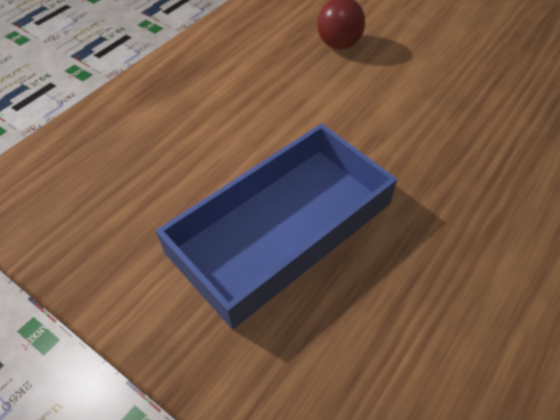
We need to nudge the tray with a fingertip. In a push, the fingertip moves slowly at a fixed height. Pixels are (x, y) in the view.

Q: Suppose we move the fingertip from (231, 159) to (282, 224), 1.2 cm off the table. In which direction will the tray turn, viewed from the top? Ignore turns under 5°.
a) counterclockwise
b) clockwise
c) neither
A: c
